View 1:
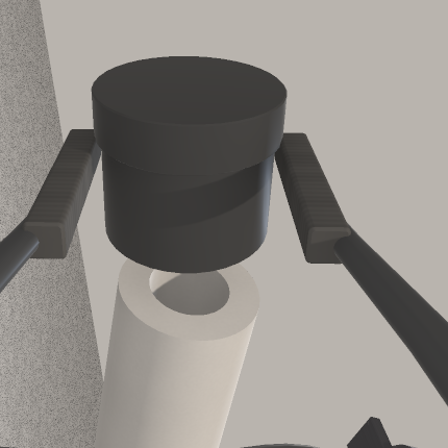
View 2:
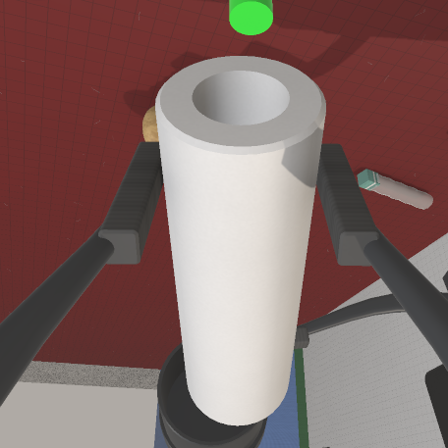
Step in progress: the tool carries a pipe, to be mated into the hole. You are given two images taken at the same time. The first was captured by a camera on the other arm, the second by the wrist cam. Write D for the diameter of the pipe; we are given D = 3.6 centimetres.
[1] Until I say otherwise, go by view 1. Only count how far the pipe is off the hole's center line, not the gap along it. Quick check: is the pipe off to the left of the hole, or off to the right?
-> It's off to the right.

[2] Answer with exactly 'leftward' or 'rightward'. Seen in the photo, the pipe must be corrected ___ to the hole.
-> leftward

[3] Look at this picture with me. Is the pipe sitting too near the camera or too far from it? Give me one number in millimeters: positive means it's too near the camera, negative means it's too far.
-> +9 mm

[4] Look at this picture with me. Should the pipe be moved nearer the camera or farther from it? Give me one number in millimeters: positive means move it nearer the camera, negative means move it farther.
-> -9 mm

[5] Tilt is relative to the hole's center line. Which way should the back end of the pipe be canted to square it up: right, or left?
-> It should be canted right.
